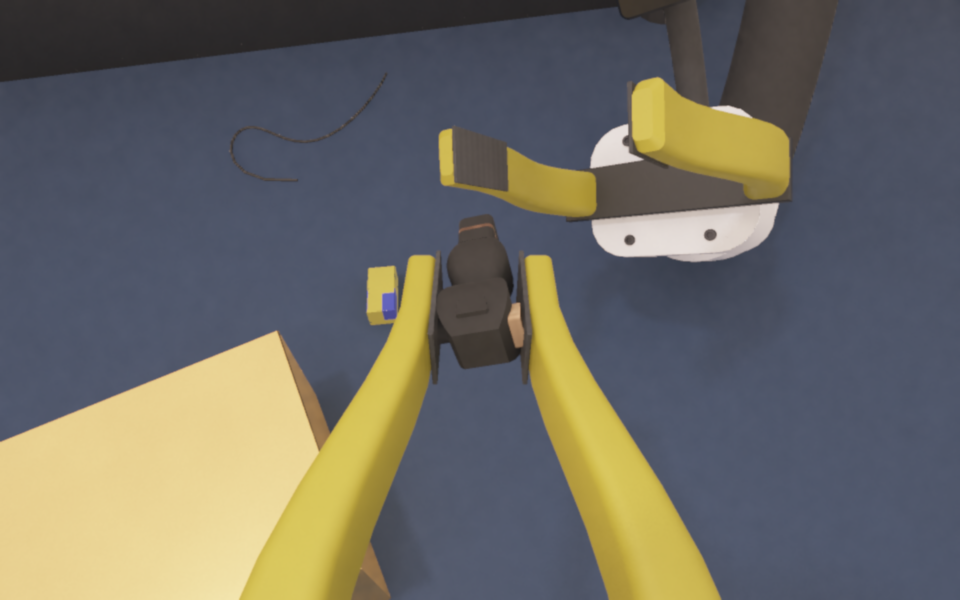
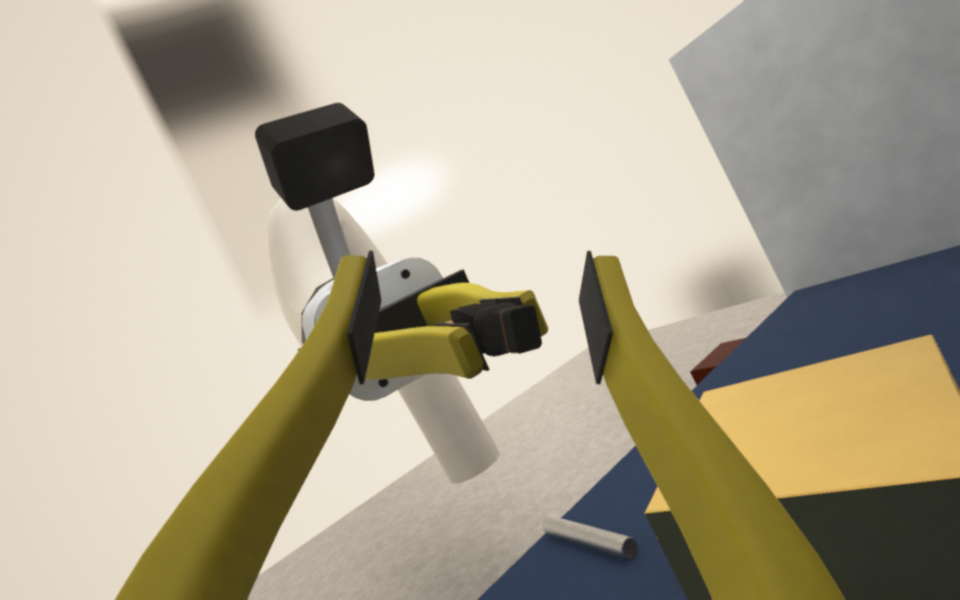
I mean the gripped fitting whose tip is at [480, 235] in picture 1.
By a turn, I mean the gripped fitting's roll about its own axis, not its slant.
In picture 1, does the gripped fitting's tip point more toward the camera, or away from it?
away
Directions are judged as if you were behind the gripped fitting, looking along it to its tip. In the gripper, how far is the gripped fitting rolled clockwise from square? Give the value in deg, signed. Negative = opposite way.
-14
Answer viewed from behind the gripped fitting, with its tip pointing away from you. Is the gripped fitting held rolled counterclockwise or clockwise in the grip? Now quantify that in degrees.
14° counterclockwise
